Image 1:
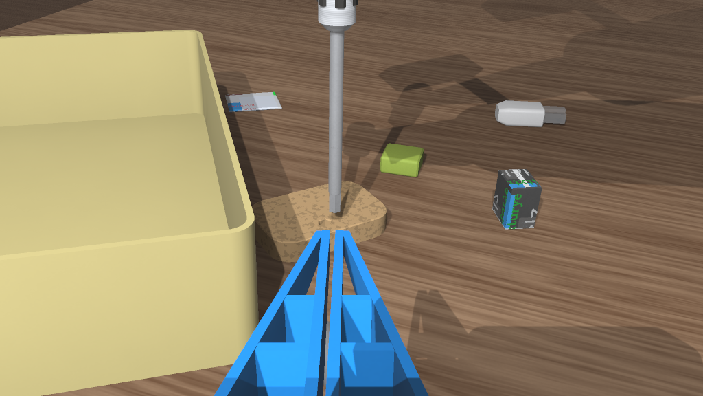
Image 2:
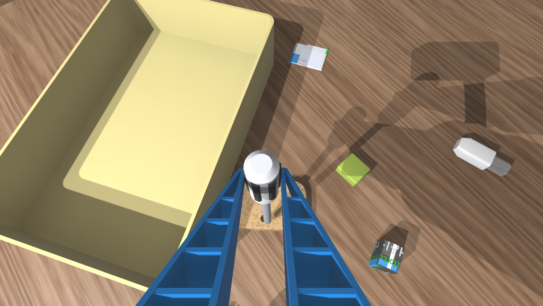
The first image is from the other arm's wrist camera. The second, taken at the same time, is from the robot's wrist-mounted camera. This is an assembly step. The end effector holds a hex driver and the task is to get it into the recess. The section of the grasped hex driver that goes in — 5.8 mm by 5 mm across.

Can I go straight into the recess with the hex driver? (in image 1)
Not yet. Move the hex driver 4.2 mm left and 1.7 mm to the far side. Then slide it straight in.
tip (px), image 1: (334, 210)
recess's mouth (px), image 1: (325, 222)
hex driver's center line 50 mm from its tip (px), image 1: (335, 108)
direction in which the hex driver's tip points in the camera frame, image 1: [-0.02, 0.87, 0.50]
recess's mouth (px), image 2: (264, 218)
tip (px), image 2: (267, 221)
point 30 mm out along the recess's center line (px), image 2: (263, 210)
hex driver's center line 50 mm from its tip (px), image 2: (266, 206)
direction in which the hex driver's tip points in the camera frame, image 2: [0.01, 0.39, 0.92]
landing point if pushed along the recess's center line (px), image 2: (267, 222)
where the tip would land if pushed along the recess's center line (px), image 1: (334, 224)
